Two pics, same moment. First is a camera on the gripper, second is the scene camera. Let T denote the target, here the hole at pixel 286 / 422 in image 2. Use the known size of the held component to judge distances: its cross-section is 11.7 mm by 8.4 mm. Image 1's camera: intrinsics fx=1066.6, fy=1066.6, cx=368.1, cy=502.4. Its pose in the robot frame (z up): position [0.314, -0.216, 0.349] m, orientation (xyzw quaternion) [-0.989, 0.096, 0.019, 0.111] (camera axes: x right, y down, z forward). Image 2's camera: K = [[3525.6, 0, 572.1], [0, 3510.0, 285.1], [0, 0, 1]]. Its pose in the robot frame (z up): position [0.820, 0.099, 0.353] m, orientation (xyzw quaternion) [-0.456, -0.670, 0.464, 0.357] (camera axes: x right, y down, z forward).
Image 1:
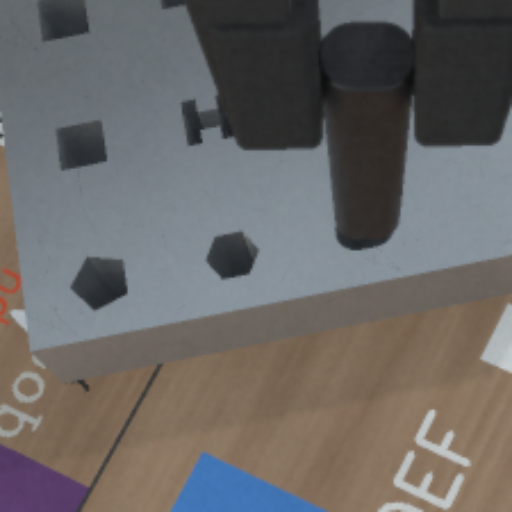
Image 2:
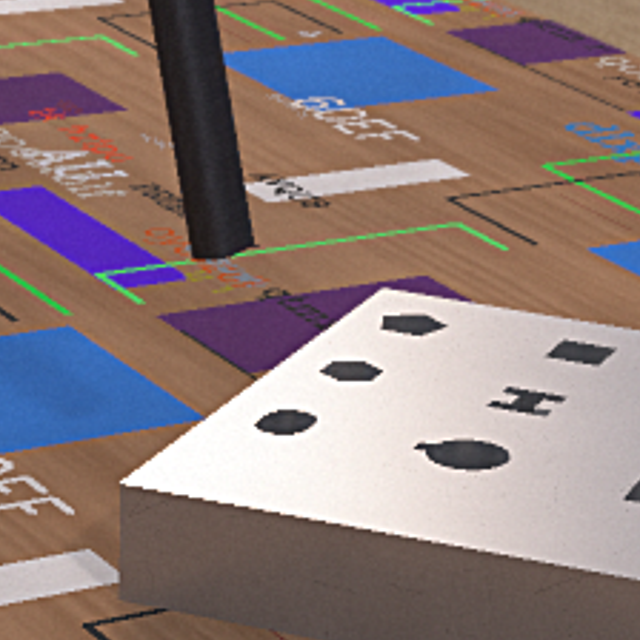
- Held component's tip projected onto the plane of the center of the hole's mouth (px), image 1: (375, 281)
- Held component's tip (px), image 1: (367, 216)
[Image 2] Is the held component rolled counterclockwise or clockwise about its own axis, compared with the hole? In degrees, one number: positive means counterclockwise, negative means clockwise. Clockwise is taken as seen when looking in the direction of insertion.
-10
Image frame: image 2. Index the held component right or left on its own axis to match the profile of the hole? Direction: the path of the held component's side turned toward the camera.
Right
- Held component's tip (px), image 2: (223, 250)
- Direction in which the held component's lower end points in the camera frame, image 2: [0.13, 0.95, 0.27]
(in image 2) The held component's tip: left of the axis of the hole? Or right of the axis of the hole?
Left
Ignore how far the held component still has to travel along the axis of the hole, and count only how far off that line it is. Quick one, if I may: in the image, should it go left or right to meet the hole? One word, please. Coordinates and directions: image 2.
right
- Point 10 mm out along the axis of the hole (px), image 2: (288, 365)
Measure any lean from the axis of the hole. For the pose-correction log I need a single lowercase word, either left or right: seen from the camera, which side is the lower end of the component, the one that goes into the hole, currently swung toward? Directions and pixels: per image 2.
right
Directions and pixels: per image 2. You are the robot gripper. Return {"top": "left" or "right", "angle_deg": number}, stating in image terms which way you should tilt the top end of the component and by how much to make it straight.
{"top": "right", "angle_deg": 11}
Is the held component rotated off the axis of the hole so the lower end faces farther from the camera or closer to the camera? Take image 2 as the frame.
Closer
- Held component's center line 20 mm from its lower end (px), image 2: (203, 132)
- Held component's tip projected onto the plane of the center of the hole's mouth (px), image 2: (219, 410)
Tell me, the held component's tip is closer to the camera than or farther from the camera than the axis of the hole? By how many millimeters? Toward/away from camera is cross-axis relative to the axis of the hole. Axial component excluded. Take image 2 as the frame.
5 mm farther
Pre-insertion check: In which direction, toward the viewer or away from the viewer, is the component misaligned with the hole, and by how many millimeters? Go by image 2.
Away from the viewer, 5 mm
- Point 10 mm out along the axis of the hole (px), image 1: (361, 204)
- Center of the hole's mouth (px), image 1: (364, 228)
